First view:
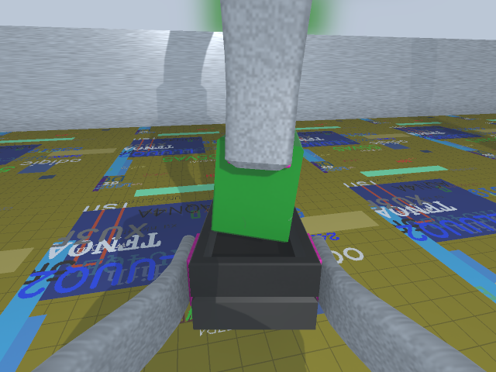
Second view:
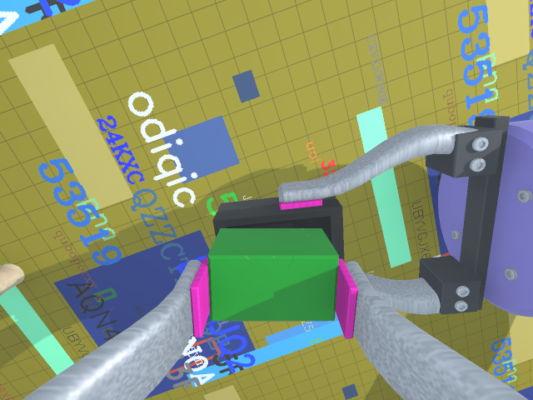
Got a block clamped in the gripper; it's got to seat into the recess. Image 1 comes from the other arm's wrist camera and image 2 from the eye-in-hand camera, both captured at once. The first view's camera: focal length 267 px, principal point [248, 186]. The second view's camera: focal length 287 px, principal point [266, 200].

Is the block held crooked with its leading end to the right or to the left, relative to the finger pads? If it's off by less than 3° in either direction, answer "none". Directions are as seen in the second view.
none
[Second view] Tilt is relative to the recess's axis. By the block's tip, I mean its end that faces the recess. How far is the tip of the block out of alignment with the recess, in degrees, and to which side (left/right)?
2 degrees, left
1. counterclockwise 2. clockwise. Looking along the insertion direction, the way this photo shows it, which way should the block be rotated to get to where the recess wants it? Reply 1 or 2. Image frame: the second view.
1
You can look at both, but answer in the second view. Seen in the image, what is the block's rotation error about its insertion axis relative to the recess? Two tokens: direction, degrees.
clockwise 7
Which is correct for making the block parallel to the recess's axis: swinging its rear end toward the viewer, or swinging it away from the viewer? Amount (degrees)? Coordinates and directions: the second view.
Away, 6°
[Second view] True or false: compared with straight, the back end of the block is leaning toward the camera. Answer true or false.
true
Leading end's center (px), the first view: [255, 210]
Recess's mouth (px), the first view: [253, 221]
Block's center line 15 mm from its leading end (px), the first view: [260, 172]
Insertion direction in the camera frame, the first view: [0.00, 0.95, 0.30]
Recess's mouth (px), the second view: [281, 252]
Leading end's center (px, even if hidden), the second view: [270, 254]
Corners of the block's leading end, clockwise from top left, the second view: [222, 229], [319, 229], [316, 277], [224, 277]
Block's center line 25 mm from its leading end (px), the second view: [272, 283]
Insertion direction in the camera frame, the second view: [0.01, -0.32, 0.95]
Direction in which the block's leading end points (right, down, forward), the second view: [-0.01, -0.22, 0.98]
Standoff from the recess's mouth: 2.3 mm
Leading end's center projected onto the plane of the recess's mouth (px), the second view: [270, 251]
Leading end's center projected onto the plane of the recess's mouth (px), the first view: [255, 216]
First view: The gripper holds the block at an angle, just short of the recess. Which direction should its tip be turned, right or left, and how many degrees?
Right, 6 degrees
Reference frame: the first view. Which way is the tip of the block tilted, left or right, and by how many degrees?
Left, 6 degrees
